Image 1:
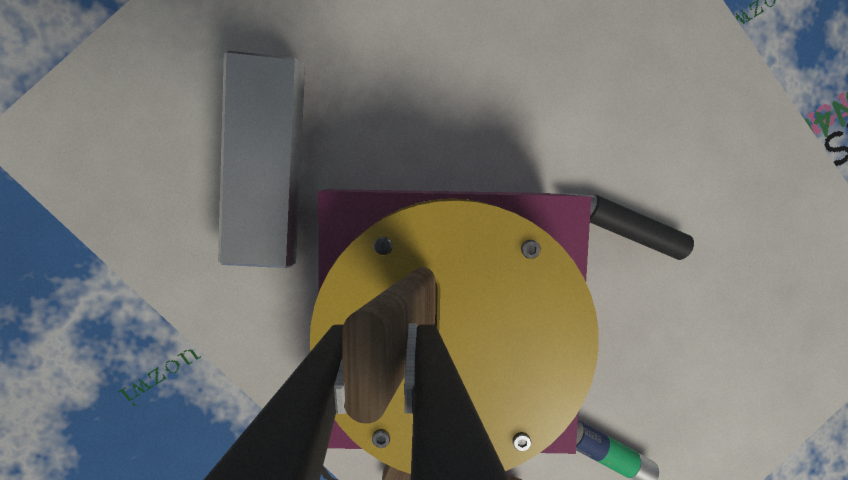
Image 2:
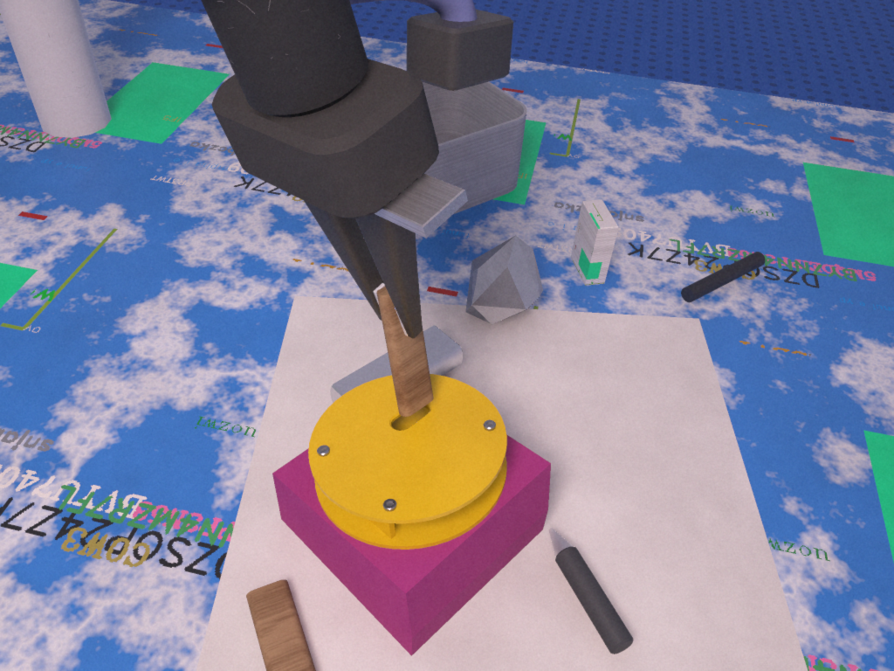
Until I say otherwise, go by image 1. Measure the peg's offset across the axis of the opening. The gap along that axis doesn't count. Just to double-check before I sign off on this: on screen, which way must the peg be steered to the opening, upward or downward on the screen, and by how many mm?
Downward, 4.3 mm

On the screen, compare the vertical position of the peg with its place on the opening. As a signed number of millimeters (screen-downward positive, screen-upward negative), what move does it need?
+4.3 mm

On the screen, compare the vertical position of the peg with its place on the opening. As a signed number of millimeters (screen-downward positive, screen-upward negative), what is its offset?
-4.3 mm

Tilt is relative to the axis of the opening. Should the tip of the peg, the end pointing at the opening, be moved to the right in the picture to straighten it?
No

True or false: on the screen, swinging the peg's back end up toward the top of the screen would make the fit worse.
True

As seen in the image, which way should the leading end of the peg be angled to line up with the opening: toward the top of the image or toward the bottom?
top
